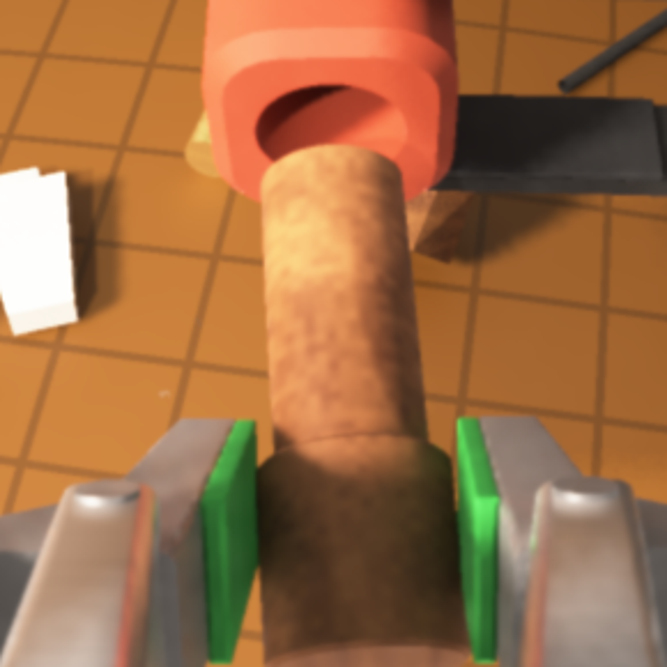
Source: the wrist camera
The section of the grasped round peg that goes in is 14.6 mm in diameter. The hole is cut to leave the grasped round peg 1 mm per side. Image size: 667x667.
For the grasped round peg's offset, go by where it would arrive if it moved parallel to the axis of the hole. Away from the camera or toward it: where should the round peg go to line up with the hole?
Away from it
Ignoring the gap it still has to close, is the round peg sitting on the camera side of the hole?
Yes
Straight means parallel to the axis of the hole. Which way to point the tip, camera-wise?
Away from the camera.
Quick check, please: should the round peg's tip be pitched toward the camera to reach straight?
No
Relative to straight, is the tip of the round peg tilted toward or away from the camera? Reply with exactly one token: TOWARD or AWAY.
TOWARD
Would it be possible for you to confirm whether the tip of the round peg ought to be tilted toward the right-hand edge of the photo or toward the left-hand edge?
It ought to be tilted toward the right-hand edge.
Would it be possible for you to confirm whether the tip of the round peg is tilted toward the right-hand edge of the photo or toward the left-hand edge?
It is tilted toward the left-hand edge.
